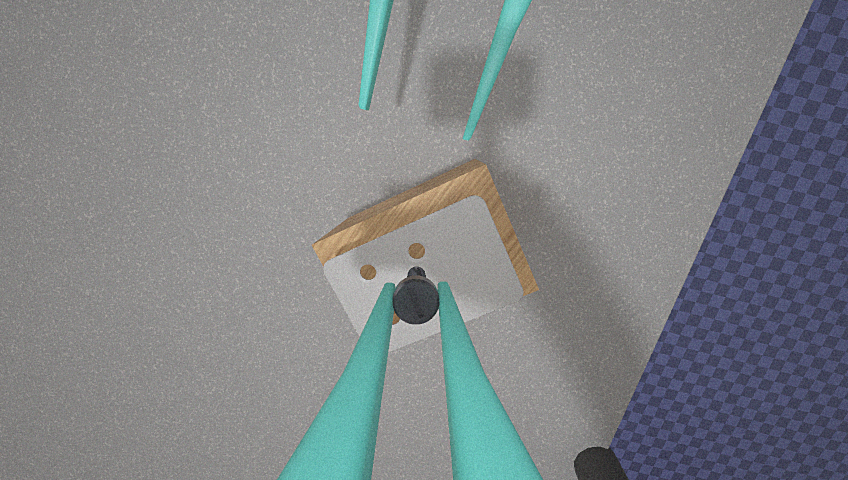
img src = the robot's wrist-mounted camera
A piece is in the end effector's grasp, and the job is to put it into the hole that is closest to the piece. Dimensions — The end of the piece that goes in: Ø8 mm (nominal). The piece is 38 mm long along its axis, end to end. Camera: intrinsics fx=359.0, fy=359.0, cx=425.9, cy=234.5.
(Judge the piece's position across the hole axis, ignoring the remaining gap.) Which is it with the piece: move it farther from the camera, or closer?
Move it farther from the camera, 1.5 mm.
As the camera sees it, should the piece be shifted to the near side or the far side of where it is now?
the far side
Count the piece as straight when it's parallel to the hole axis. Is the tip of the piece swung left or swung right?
It's swung left.
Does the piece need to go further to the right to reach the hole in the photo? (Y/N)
N
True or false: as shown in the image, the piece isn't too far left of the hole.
True
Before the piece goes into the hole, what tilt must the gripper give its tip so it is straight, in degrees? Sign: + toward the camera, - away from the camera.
+8°
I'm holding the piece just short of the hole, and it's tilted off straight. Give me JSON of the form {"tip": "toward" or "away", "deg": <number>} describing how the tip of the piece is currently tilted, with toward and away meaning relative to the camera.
{"tip": "away", "deg": 8}
